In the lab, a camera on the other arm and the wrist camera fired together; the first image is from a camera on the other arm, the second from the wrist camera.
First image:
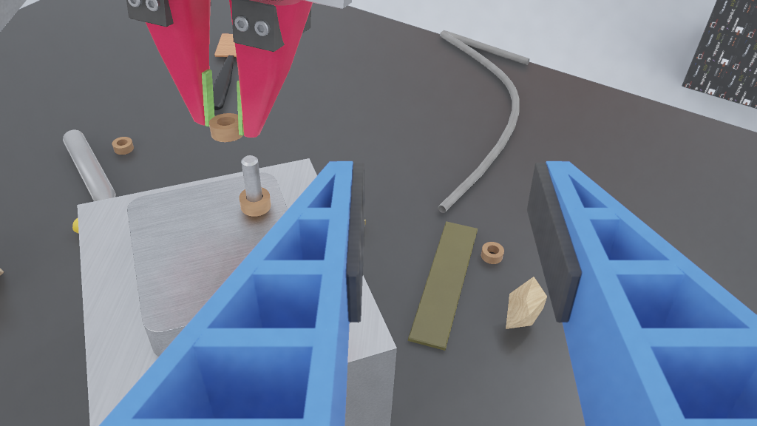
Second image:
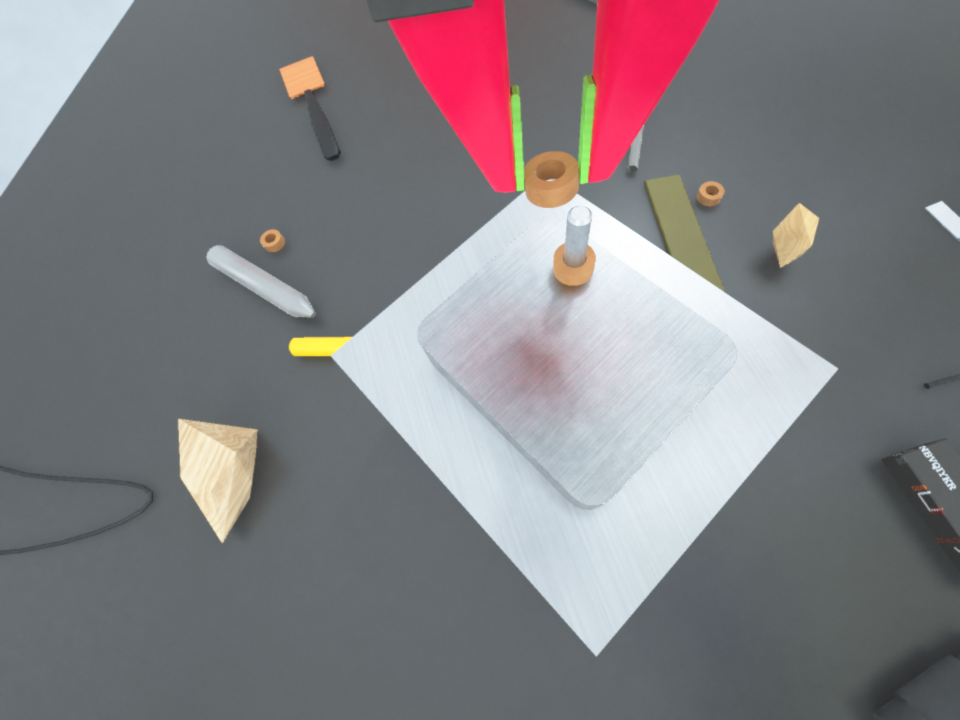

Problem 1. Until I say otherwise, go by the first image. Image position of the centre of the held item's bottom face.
[228, 134]
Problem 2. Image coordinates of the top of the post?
[249, 159]
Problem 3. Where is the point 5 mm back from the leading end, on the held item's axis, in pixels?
[226, 124]
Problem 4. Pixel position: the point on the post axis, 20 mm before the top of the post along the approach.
[244, 122]
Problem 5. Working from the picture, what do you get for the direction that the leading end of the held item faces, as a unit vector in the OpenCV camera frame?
[-0.01, 0.80, 0.60]
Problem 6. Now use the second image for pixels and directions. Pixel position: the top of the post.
[580, 213]
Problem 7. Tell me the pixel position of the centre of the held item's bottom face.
[551, 189]
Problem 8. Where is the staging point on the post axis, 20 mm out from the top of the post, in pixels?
[586, 159]
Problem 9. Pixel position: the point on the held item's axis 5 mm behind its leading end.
[550, 174]
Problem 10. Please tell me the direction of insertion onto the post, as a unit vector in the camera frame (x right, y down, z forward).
[0.11, 0.39, 0.91]
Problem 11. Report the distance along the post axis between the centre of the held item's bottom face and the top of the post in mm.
11.8 mm
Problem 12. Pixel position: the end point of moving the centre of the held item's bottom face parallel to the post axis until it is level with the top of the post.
[550, 218]
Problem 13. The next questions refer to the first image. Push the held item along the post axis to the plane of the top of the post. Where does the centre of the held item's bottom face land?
[231, 155]
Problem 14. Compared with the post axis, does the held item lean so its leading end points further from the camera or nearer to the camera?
nearer
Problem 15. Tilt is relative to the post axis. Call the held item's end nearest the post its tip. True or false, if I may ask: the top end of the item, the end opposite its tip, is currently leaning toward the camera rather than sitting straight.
False
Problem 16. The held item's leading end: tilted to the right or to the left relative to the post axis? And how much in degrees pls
right, 0.1 deg
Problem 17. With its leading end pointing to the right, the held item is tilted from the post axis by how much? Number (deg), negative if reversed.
0.1
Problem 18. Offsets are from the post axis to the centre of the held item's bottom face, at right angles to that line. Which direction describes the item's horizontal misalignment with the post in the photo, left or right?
Left
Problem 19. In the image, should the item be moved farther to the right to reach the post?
Yes
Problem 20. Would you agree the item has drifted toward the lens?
No
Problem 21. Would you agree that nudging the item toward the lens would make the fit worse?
No
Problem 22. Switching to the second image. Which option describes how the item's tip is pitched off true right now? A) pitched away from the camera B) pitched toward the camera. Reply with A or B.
B
